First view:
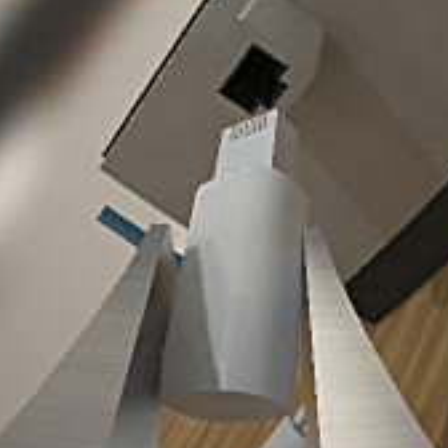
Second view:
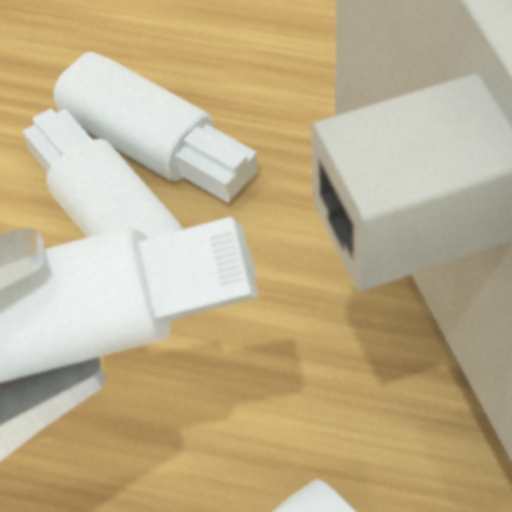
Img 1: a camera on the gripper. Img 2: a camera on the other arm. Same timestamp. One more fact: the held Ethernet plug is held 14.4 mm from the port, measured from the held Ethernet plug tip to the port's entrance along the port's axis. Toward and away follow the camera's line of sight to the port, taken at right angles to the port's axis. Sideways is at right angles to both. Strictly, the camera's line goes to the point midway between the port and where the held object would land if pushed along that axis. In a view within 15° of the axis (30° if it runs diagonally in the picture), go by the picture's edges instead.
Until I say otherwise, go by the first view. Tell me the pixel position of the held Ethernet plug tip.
[260, 129]
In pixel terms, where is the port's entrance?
[252, 80]
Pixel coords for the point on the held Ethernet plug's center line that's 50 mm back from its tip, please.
[223, 403]
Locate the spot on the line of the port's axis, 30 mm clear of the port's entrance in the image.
[216, 154]
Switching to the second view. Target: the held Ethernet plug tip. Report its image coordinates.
[245, 257]
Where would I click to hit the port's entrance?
[336, 209]
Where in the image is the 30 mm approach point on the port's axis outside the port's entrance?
[142, 271]
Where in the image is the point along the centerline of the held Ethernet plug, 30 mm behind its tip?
[59, 307]
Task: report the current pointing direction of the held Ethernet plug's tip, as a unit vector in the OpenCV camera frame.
[0.96, -0.23, -0.14]
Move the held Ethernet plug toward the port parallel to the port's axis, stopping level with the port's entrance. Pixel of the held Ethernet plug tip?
[334, 229]
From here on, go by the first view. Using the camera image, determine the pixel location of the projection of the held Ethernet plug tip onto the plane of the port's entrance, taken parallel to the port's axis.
[273, 96]
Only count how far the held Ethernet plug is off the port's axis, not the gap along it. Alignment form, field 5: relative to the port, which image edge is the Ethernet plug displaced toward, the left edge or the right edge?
Right edge
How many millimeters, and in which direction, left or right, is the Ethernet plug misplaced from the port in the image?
5 mm, right
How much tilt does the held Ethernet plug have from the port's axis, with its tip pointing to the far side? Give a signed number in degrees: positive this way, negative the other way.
-17
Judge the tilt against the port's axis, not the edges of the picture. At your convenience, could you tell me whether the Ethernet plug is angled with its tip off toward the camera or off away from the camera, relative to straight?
Toward
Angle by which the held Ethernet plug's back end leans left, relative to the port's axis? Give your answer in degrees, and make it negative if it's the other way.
-10
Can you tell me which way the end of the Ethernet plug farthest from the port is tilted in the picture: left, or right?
Right
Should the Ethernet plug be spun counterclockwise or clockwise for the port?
Counterclockwise
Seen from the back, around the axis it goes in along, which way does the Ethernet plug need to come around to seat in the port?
Counterclockwise
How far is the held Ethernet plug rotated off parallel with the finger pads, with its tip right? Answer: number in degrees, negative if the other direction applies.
5
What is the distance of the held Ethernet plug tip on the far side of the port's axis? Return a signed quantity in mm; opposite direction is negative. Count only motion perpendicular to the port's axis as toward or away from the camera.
2
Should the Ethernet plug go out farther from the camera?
No
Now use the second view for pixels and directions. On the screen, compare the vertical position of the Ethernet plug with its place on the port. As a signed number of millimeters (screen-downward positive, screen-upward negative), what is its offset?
+3 mm
